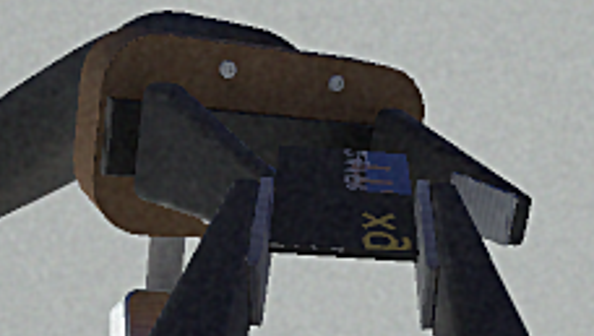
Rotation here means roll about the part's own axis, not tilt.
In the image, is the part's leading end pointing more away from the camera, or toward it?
away
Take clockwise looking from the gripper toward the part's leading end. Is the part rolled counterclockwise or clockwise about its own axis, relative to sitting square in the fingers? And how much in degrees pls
clockwise, 4 deg
